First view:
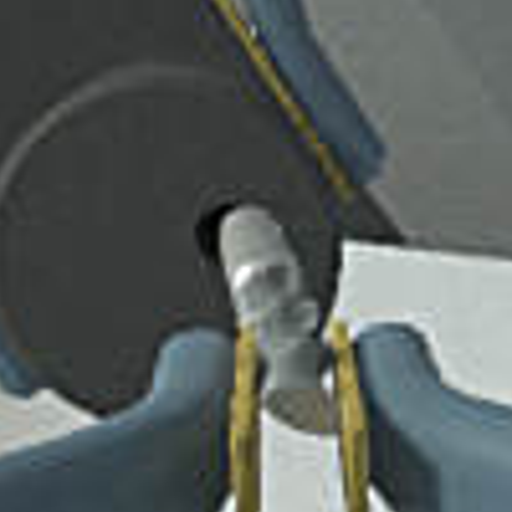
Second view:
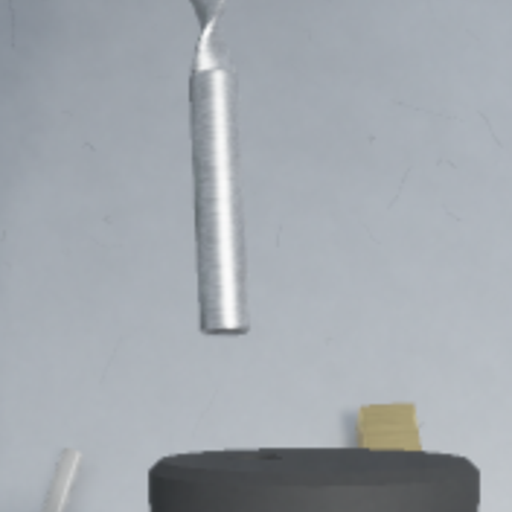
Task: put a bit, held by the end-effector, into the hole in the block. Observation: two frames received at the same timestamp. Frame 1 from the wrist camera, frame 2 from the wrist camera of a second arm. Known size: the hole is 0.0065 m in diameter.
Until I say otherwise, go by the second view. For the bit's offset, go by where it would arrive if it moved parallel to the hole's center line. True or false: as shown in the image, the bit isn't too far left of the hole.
False
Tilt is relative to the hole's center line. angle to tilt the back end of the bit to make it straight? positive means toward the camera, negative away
+2°
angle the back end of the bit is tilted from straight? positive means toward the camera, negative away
-2°
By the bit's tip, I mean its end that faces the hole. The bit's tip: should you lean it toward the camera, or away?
away
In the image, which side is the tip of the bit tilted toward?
Right
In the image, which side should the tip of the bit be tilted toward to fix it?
Left
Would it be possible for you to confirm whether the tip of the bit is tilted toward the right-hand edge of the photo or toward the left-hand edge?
It is tilted toward the right-hand edge.
